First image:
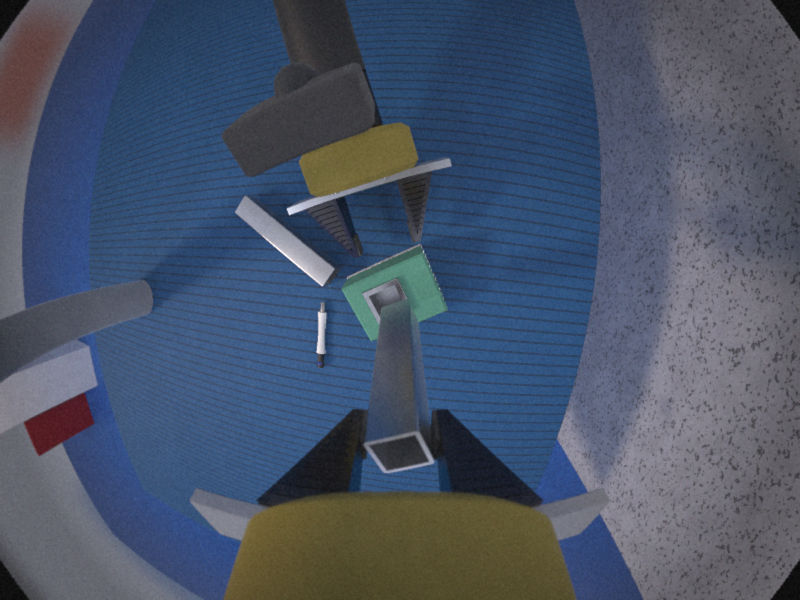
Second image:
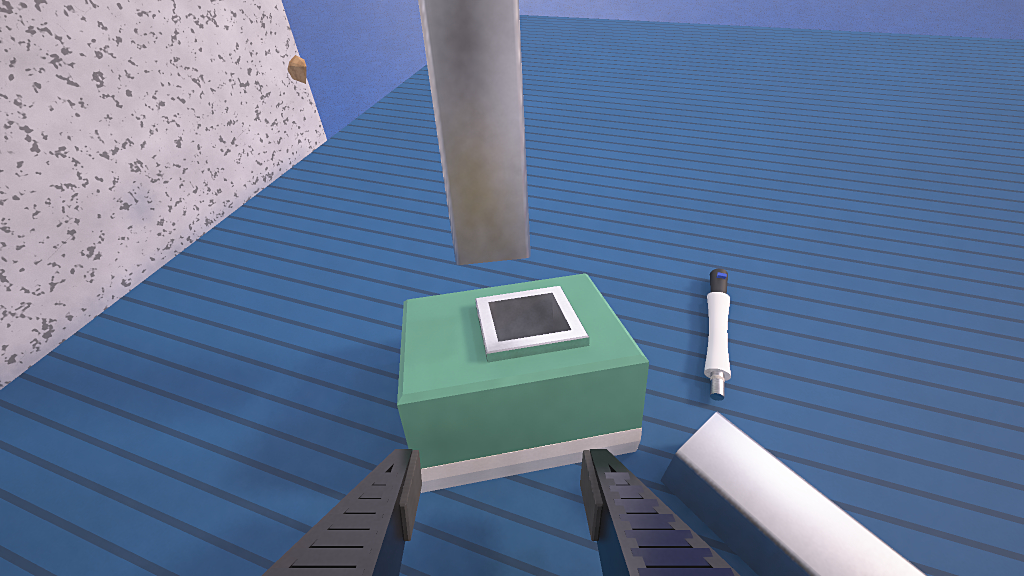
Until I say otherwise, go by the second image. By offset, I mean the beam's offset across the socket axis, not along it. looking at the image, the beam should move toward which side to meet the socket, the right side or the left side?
the right side
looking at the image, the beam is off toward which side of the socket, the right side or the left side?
the left side
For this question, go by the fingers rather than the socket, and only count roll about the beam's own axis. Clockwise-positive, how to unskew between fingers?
+20°
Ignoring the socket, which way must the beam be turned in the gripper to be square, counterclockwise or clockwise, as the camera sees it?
It must be turned clockwise in the gripper.
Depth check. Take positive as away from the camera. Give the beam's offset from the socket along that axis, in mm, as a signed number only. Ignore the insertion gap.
+2
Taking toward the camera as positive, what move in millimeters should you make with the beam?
2 mm
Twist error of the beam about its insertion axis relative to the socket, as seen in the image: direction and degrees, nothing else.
clockwise 5°
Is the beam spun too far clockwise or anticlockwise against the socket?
clockwise
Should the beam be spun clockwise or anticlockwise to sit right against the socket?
anticlockwise
